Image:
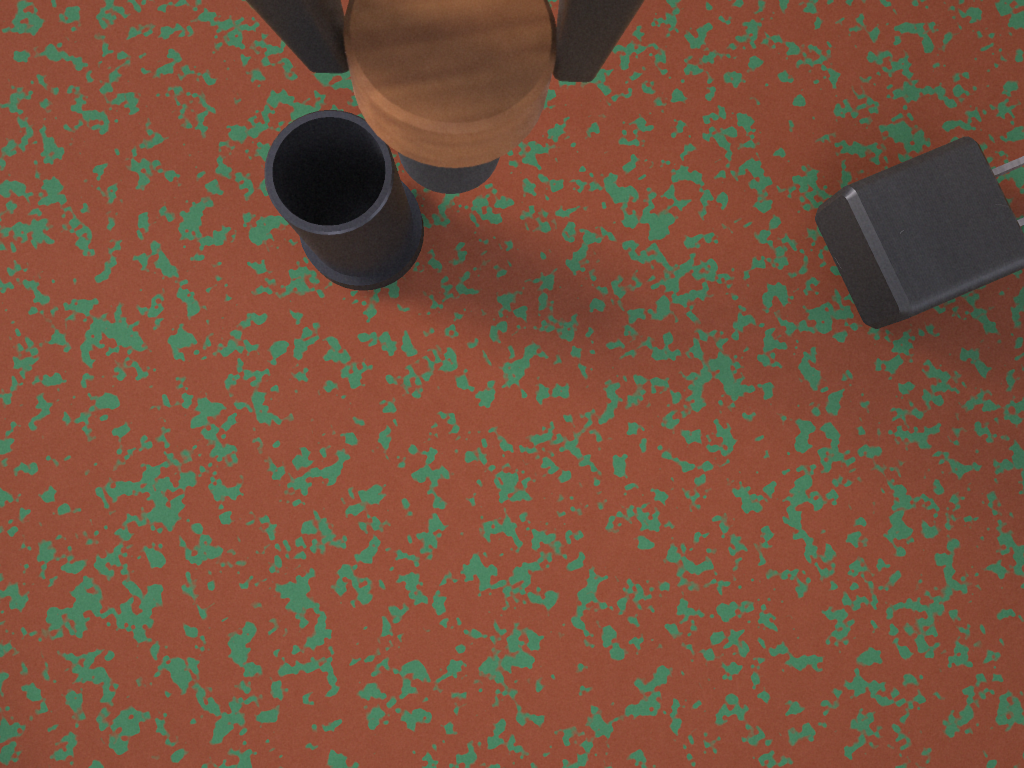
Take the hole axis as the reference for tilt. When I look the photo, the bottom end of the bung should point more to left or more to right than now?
right
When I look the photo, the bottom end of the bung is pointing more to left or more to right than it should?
left
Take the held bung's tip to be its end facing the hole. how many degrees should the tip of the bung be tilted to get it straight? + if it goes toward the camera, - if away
-2°
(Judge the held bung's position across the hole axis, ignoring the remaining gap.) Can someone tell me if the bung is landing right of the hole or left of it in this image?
It's landing right of it.
